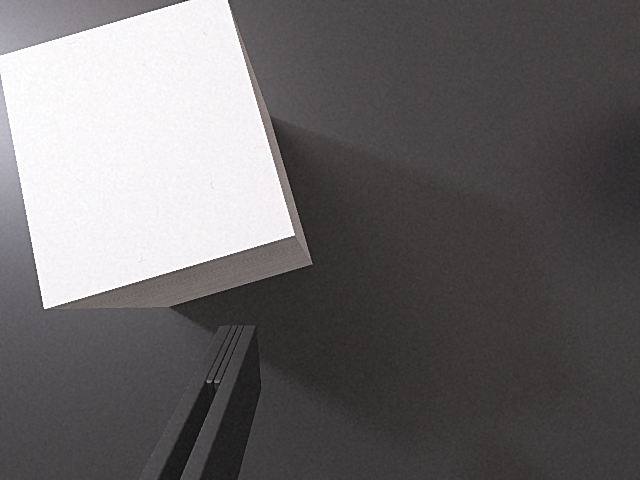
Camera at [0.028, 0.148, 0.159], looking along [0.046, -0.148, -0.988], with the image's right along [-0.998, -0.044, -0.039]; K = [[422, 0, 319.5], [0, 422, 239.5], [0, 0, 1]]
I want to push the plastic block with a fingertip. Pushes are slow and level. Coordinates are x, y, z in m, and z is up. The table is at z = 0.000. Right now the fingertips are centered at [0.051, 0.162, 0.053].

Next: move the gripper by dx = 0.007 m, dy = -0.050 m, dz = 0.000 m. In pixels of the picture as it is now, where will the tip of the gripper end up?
[228, 160]

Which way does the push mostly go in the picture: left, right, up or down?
up

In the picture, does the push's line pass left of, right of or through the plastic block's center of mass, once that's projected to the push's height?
Right of it

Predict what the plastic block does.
It slides, and turns counterclockwise by about 30° (seen from above).

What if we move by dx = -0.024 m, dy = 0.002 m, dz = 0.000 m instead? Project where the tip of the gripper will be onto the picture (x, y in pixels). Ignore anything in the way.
[339, 369]

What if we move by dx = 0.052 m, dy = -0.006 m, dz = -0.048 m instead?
[130, 317]

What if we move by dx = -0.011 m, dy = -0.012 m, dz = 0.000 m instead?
[287, 310]
